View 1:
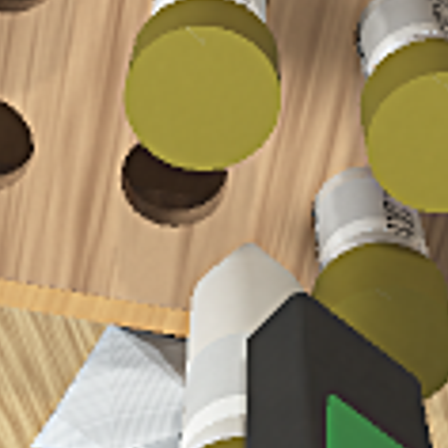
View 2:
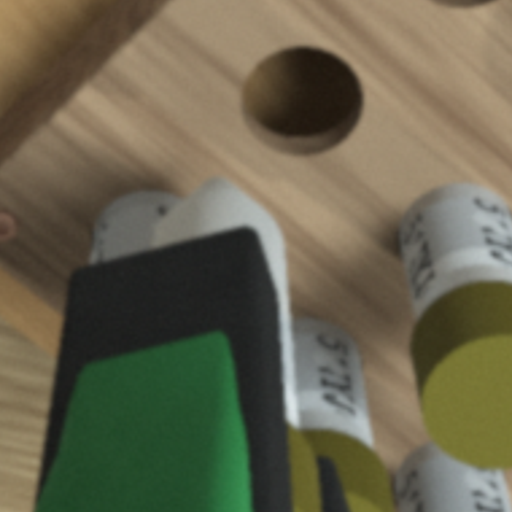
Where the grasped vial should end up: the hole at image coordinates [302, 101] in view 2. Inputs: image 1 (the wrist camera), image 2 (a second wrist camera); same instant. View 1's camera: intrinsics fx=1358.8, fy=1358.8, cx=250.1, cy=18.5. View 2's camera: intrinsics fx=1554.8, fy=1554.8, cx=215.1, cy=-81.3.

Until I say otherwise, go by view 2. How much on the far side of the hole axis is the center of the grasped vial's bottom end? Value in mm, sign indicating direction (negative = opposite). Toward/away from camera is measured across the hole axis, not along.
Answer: 5.3
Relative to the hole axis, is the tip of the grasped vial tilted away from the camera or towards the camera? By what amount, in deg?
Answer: 0°
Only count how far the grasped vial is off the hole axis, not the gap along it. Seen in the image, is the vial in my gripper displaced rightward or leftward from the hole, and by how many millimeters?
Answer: Leftward, 10.8 mm
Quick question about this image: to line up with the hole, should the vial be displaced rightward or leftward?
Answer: It should be displaced rightward.
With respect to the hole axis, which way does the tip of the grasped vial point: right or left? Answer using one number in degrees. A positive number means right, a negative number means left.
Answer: 0
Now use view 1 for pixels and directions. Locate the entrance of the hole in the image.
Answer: [174, 179]
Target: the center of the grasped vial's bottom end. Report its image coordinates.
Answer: [249, 255]
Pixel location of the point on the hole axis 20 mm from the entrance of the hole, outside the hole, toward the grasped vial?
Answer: [165, 251]
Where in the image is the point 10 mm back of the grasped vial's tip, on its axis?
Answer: [249, 294]
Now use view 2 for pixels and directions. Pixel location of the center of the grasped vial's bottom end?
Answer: [217, 189]
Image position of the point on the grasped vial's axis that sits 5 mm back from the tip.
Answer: [217, 212]
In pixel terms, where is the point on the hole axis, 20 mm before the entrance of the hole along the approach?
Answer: [311, 184]
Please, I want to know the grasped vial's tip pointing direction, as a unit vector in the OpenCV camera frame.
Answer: [0.00, -0.35, 0.94]
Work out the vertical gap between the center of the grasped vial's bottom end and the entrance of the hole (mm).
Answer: 11.1
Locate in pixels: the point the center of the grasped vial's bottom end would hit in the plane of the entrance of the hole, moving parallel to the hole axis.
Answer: [217, 144]
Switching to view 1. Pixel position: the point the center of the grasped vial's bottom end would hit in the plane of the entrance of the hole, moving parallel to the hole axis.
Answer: [249, 215]
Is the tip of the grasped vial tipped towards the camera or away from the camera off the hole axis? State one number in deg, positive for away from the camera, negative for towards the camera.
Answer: 0
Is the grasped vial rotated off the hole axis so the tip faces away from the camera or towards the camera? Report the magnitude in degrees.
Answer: 0°
